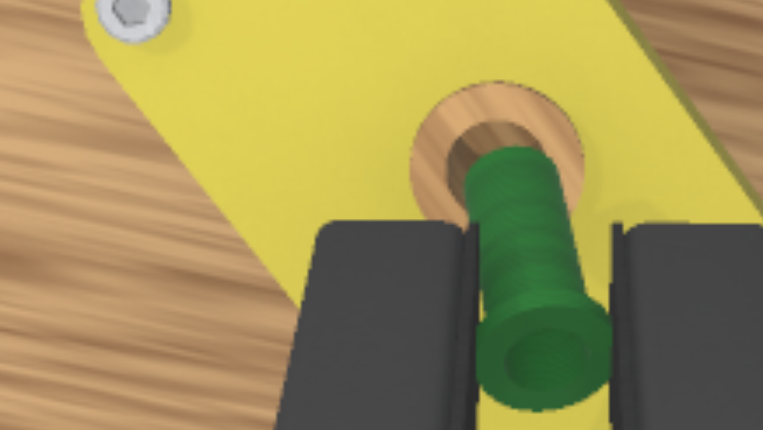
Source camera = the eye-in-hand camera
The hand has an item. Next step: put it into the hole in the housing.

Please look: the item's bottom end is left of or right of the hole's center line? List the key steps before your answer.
Tip at x=512, y=184, hole at x=497, y=170
Gap along the axis ≈ 5.5 mm
Pushed straight in, it lands at x=512, y=170
Its miss has a component of 15.1 px right
Scale that way ≈ 11.31 px/mm
Offset = 15.1 / 11.31 = 1.3 mm
=> right
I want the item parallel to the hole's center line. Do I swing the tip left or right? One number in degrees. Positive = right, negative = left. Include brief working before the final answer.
Tip at x=512, y=184
20 mm back along its center line: x=543, y=344
If it were straight, that would be at x=510, y=243
The difference has a component of 32.8 px right
At about 13.09 px/mm, that's 32.8 / 13.09 = 2.5 mm
Its back end leans asin(2.5 / 20) = 7° that way, so its tip points left
=> 7
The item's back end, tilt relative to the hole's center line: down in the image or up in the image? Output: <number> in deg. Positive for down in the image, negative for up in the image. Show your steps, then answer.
Tip at x=512, y=184
20 mm back along its center line: x=543, y=344
If it were straight, that would be at x=510, y=243
The difference has a component of 108.8 px down in the image
At about 12.56 px/mm, that's 108.8 / 12.56 = 8.7 mm
Its back end leans asin(8.7 / 20) = 26° that way, so its tip points up in the image
=> 26
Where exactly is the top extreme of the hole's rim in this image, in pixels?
x=496, y=120
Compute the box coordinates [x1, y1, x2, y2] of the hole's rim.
[445, 120, 548, 220]
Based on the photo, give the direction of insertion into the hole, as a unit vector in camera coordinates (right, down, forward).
[-0.01, -0.26, 0.97]
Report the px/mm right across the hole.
11.3
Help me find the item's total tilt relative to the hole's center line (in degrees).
27
